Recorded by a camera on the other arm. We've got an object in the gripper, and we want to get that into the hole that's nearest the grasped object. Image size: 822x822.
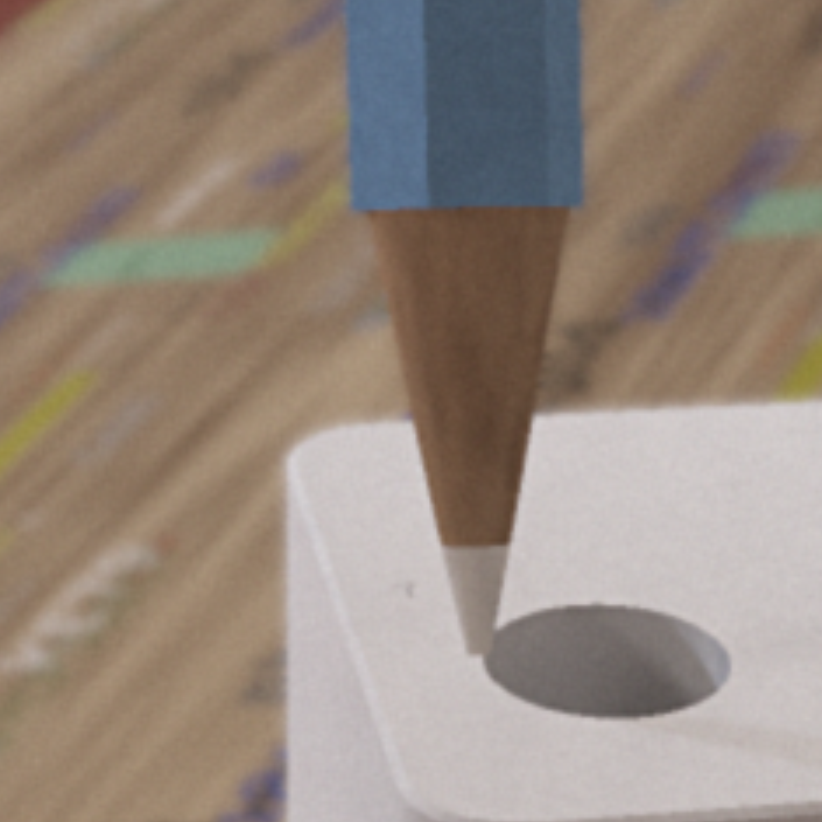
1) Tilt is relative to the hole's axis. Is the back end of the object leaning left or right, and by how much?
Left, 3°
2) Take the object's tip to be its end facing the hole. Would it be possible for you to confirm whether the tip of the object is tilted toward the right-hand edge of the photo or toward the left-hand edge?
It is tilted toward the right-hand edge.
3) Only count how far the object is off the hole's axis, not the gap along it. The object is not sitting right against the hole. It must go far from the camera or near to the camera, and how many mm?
Far from the camera, by 2.1 mm.
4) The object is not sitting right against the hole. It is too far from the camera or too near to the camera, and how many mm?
Too near to the camera, by 2.1 mm.
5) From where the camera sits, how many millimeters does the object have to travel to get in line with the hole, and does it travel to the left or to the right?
4.7 mm, to the right
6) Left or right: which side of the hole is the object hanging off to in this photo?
left
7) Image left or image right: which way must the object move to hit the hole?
Image right
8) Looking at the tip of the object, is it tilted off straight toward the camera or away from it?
Toward
